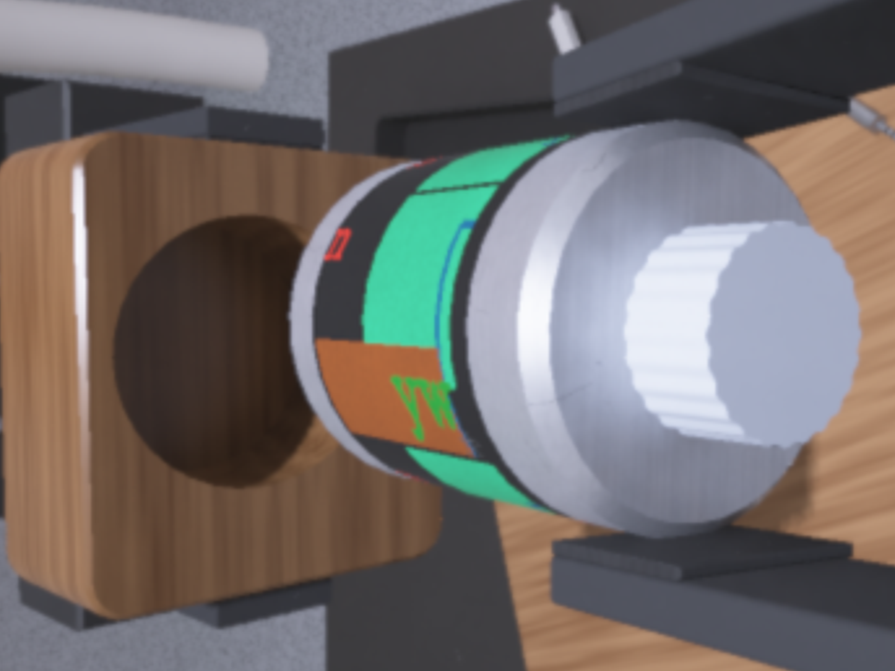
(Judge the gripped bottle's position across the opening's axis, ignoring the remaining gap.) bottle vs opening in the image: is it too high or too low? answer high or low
high

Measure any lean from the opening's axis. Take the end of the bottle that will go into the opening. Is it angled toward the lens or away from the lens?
Away from the lens

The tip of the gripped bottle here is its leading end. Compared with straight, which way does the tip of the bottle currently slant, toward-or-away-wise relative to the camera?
Away from the camera

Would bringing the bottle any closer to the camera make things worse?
Yes

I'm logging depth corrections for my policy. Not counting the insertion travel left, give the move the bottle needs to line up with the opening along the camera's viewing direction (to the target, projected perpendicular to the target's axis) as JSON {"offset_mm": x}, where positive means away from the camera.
{"offset_mm": 4.0}

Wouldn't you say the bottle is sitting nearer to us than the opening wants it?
Yes
